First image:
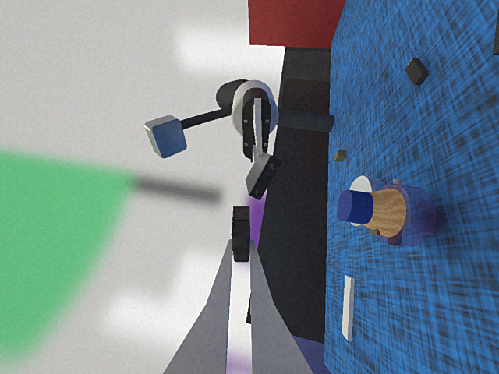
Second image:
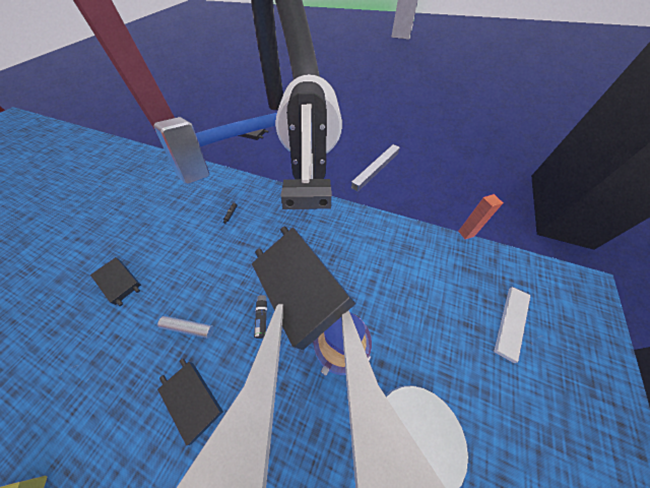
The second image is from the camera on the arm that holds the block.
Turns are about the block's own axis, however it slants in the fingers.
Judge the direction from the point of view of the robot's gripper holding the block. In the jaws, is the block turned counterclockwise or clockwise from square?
Counterclockwise
